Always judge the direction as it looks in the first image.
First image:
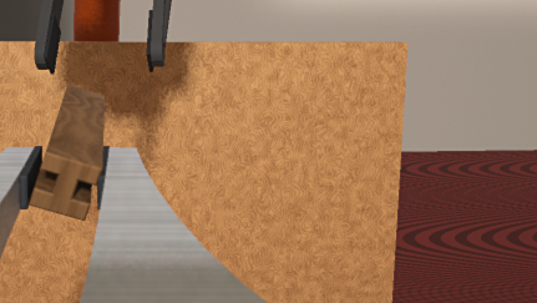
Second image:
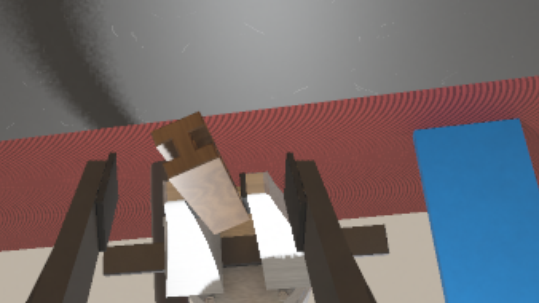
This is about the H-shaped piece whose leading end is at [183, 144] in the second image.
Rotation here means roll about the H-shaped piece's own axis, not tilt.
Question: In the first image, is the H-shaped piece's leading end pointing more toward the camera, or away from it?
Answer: away

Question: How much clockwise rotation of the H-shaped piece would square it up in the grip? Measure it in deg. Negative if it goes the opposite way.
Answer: -18

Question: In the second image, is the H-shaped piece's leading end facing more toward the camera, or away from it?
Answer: toward
